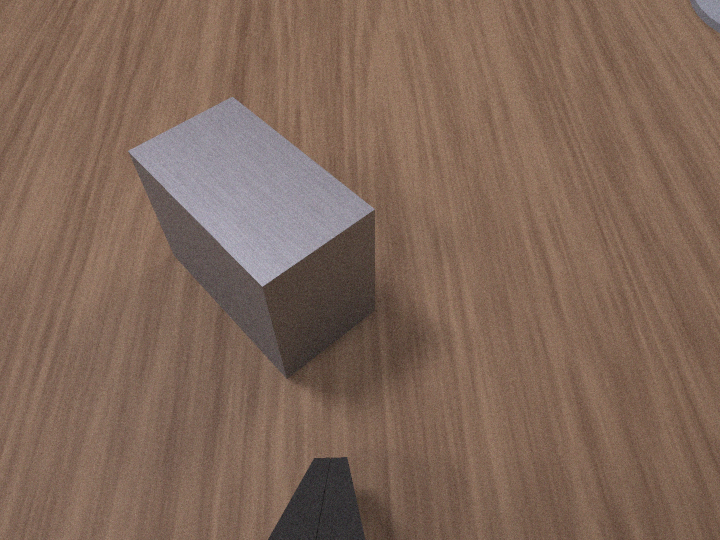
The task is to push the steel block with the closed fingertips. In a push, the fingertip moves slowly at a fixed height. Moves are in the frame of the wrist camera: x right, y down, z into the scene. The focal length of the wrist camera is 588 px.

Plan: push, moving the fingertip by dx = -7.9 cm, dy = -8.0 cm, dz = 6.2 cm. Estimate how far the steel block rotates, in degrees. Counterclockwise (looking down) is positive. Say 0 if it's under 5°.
0

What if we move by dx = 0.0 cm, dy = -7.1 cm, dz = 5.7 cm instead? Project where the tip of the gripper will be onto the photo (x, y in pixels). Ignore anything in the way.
(339, 241)
